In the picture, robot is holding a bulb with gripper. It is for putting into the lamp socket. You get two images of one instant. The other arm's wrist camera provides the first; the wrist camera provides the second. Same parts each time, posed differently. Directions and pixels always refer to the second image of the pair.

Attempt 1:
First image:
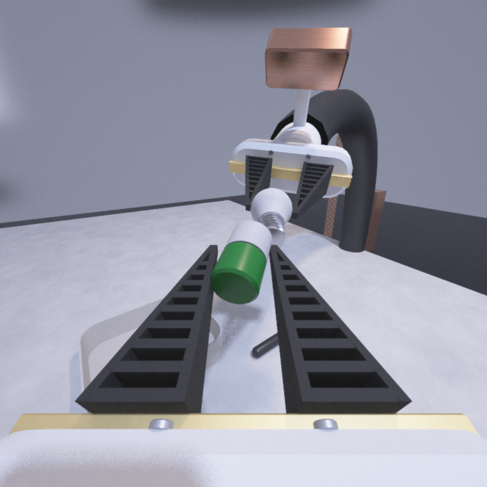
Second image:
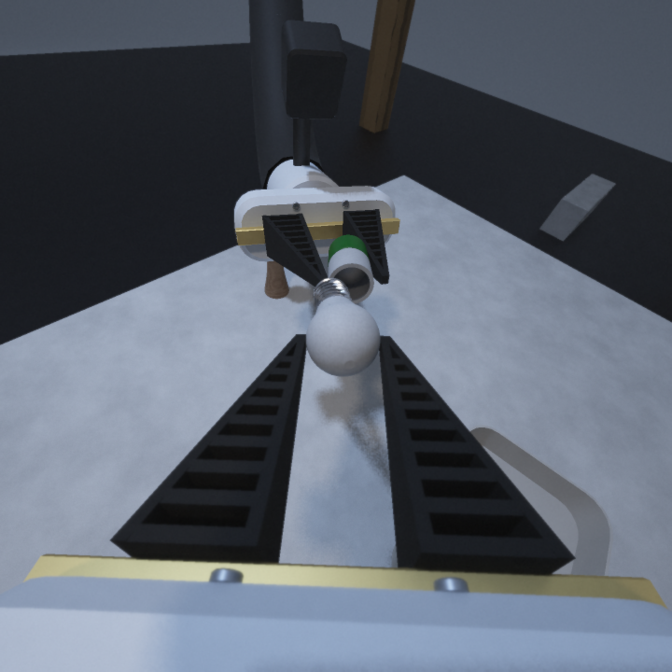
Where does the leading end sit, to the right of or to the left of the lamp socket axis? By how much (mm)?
left, 10.1 mm

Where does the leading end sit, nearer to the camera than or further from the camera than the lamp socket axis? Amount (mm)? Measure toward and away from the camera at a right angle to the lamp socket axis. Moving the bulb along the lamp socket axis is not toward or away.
further, 1.4 mm

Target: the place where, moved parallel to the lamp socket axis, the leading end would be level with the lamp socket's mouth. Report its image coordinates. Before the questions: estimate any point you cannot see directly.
(330, 288)

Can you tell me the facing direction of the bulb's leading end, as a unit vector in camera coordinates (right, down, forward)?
[-0.15, -0.62, 0.77]

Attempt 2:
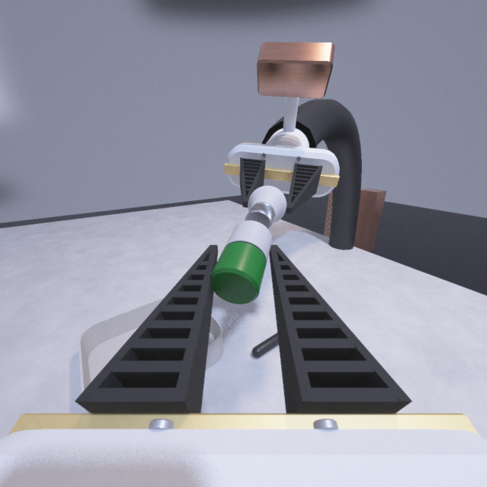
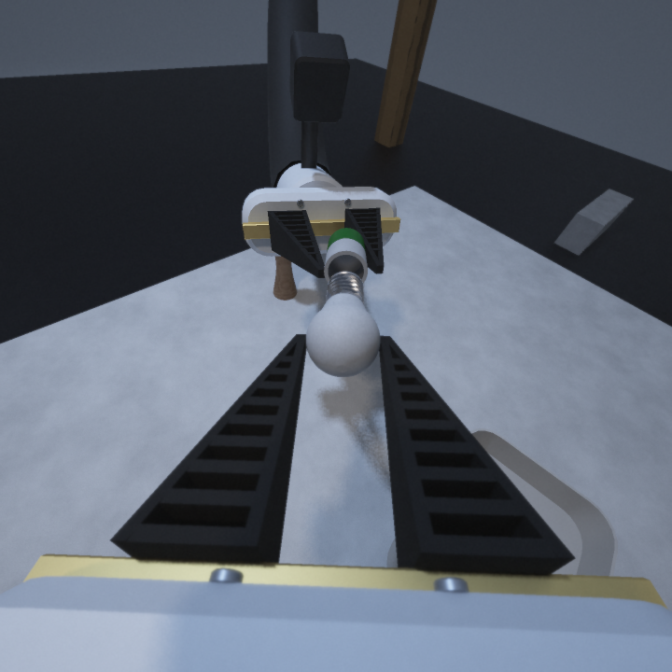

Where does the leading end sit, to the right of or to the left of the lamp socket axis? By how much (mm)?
left, 0.1 mm

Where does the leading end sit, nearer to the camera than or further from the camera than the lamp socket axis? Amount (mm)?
0.0 mm

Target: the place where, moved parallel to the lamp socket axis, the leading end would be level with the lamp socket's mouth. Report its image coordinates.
(345, 272)

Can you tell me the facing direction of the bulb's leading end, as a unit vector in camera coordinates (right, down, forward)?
[0.05, -0.71, 0.70]

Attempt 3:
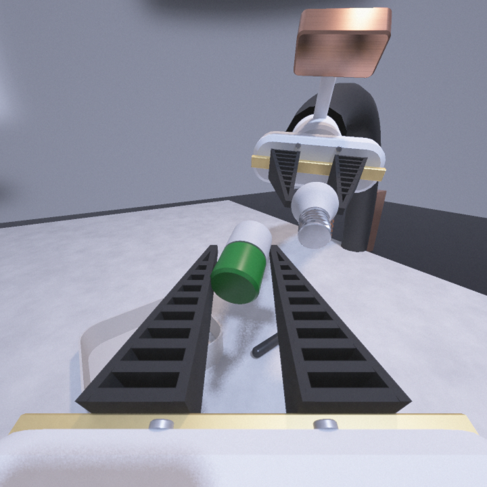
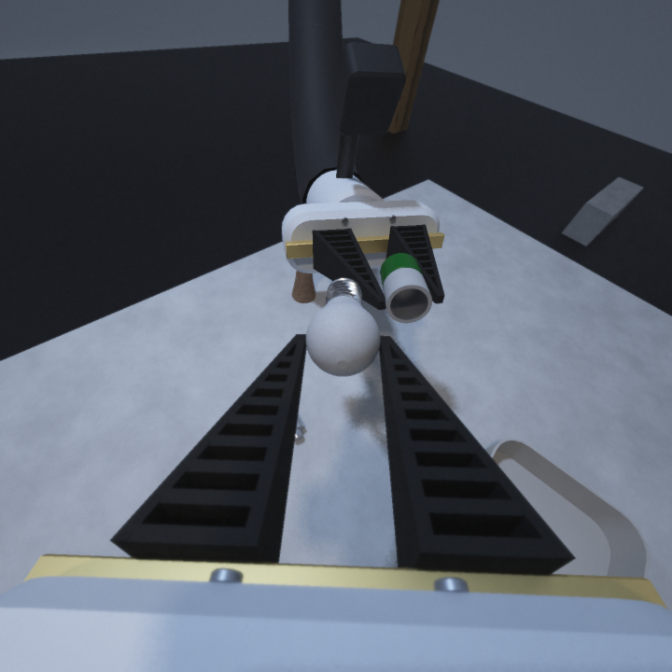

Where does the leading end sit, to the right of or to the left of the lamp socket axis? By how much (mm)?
left, 30.0 mm

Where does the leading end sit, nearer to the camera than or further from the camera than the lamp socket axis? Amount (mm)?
nearer, 13.1 mm

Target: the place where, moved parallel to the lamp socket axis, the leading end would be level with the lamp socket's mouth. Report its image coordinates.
(344, 292)

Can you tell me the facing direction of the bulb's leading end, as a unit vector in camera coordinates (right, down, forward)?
[0.03, -0.62, 0.78]

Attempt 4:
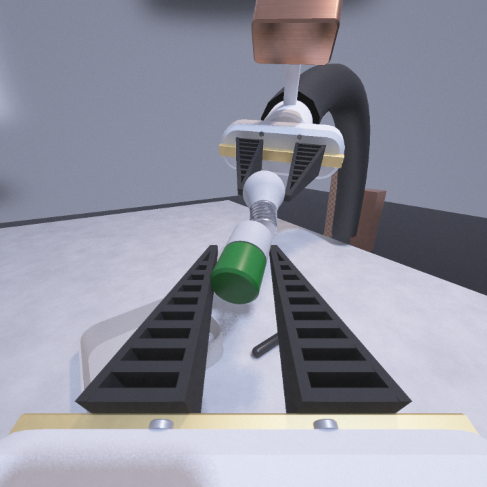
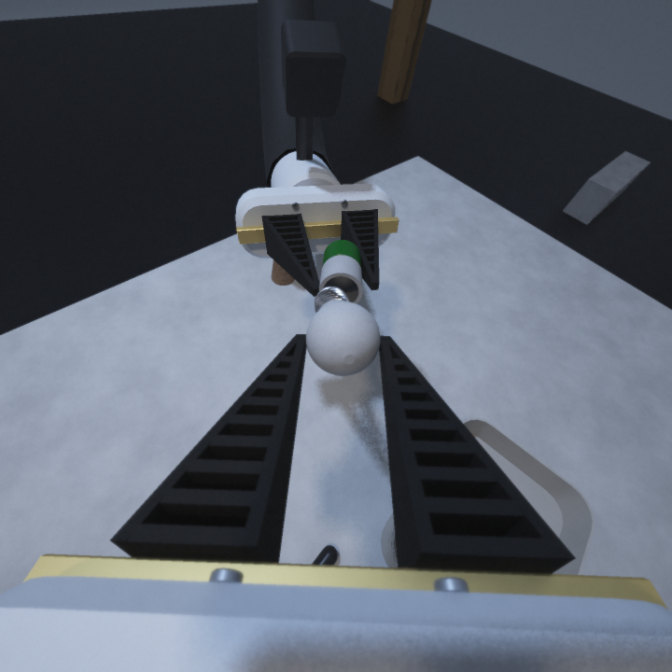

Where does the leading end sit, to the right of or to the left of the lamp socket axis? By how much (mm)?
left, 4.5 mm

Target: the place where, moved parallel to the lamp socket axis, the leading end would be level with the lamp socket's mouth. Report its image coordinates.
(331, 291)

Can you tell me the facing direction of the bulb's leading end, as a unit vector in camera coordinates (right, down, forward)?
[-0.14, -0.50, 0.85]
